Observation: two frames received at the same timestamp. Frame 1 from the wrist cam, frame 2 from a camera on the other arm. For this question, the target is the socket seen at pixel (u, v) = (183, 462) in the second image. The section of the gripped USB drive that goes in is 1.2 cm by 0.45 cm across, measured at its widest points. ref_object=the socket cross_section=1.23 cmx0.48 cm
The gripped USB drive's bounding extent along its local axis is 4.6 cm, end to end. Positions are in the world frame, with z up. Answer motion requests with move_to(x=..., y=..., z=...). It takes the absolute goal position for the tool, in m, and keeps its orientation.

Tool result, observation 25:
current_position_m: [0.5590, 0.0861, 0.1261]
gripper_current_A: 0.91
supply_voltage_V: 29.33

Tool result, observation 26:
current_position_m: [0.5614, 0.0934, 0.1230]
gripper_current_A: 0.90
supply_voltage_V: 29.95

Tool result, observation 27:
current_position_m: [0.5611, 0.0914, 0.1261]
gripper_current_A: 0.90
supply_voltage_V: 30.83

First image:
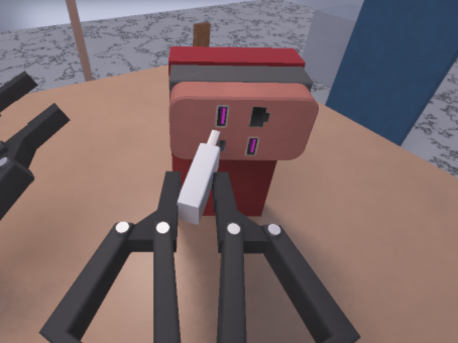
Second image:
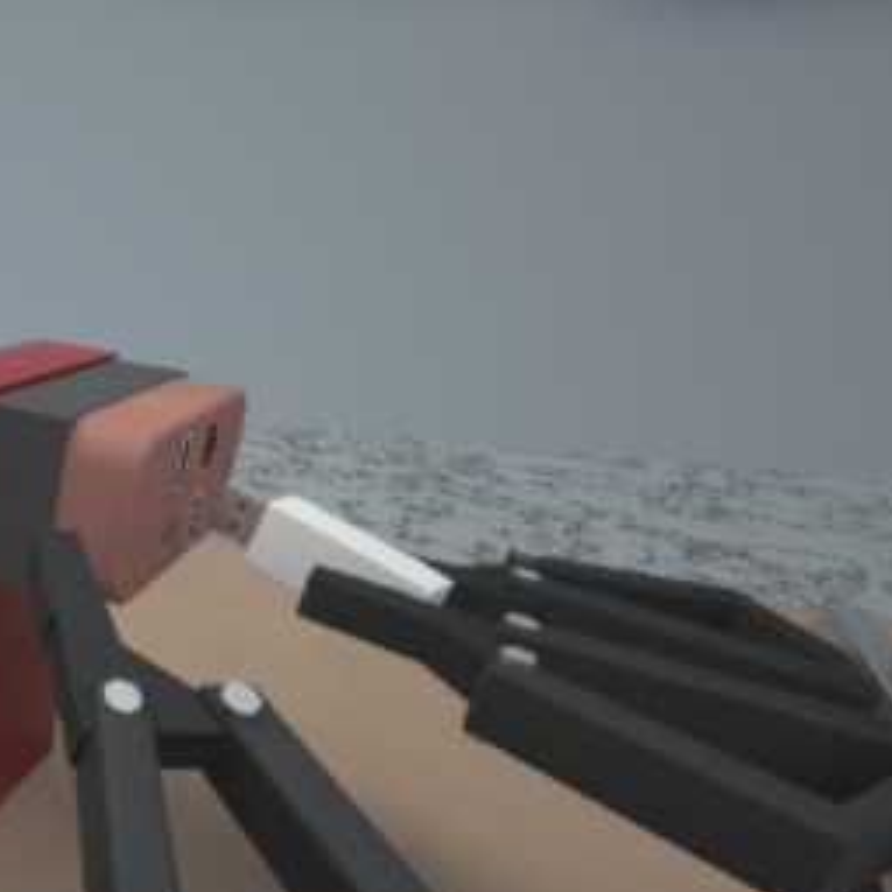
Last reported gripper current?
0.90 A
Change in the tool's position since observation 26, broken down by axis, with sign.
[-0.0003, -0.0020, 0.0031]
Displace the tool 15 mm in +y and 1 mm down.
move_to(x=0.5611, y=0.1064, z=0.1251)
